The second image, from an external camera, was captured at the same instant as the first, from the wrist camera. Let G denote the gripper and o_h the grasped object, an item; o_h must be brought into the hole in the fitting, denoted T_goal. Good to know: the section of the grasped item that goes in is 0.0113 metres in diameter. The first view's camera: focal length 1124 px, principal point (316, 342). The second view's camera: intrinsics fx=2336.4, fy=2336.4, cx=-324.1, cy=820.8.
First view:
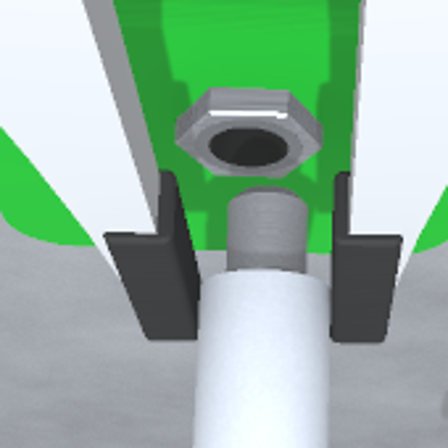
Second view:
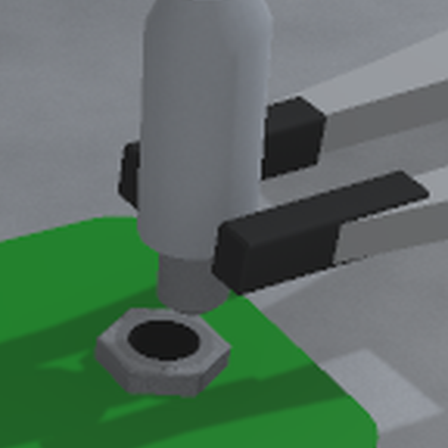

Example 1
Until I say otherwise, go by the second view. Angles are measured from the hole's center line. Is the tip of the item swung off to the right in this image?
Yes.
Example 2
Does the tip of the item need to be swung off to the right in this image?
No.
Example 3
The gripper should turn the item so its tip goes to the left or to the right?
So the tip goes to the left.
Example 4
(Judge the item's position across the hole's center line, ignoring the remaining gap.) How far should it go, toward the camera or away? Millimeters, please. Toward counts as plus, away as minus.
-1 mm
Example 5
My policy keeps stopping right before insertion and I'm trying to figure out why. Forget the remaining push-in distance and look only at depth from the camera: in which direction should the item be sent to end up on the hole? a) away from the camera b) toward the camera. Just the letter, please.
a
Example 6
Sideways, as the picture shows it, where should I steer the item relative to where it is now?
Further left
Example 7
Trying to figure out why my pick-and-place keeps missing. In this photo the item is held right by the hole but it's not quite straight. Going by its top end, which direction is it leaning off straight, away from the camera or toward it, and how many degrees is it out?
Toward the camera, 3°
